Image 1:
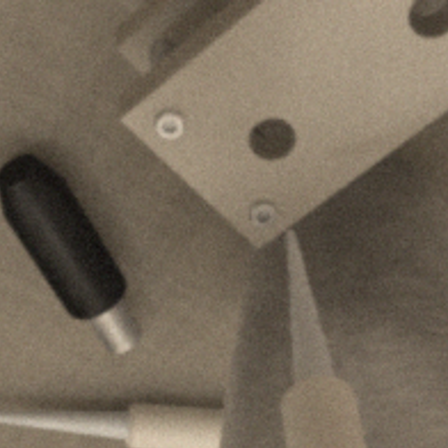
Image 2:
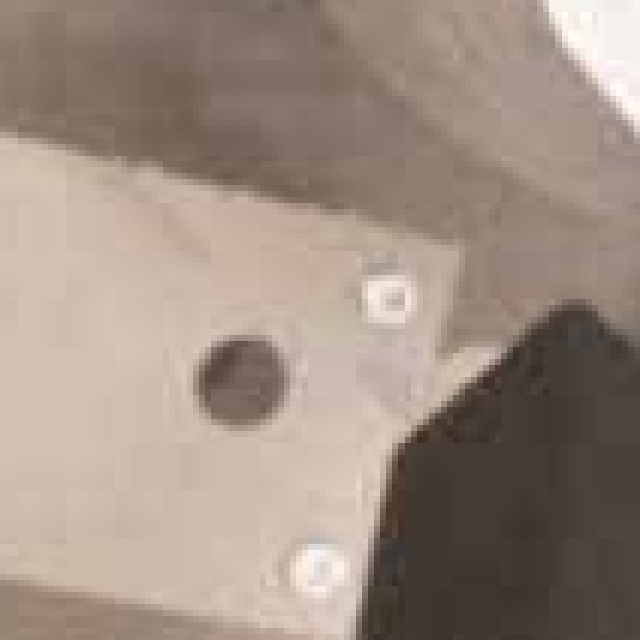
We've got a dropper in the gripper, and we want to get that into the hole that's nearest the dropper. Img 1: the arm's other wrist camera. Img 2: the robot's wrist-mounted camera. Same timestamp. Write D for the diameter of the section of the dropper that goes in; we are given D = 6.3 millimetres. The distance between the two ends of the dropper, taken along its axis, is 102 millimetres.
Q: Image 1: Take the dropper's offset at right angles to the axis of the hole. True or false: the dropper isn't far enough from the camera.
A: False
